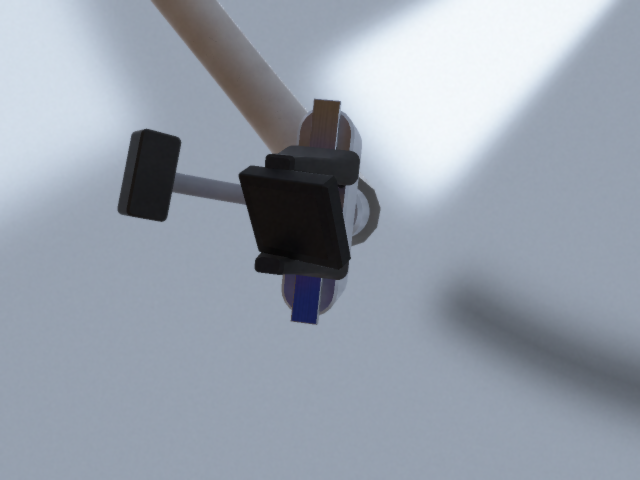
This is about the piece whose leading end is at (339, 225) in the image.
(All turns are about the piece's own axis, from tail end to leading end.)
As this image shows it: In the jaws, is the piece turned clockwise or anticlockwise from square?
anticlockwise
